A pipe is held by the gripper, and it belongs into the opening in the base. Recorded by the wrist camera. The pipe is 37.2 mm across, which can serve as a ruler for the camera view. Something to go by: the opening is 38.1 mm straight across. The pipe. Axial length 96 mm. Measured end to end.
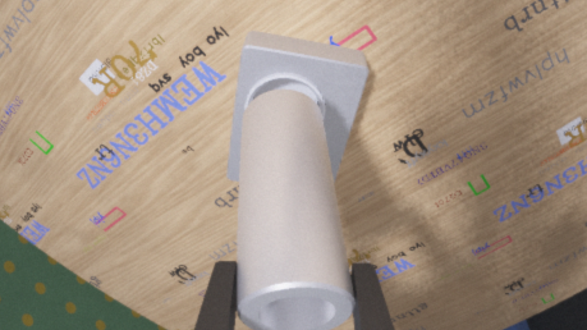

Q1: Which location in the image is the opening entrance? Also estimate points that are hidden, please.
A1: (285,111)
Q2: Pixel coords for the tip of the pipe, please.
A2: (282,122)
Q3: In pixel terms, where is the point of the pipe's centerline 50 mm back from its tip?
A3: (287,204)
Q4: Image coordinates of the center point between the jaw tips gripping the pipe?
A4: (294,271)
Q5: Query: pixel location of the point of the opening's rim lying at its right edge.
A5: (319,114)
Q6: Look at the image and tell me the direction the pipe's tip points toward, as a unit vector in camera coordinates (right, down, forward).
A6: [-0.14, -0.65, 0.74]
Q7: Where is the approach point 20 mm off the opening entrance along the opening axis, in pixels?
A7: (283,132)
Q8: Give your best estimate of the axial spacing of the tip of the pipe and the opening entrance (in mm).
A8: 34.7 mm
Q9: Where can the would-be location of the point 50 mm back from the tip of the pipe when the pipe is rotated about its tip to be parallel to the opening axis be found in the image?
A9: (277,198)
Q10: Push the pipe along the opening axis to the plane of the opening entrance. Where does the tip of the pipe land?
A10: (285,86)
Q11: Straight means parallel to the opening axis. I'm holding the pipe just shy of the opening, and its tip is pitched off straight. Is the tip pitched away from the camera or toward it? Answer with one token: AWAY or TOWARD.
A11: TOWARD
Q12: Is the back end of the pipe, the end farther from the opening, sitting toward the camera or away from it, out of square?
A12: Away from it
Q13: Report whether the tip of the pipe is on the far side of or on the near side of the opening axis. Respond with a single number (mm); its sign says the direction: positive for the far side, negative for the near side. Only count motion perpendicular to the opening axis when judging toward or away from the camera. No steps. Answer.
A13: -16.1
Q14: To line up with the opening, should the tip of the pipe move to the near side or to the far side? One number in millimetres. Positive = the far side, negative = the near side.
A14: 16.1
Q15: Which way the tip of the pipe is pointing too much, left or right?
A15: It points too much to the left.
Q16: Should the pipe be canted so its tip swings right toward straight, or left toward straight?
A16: Right
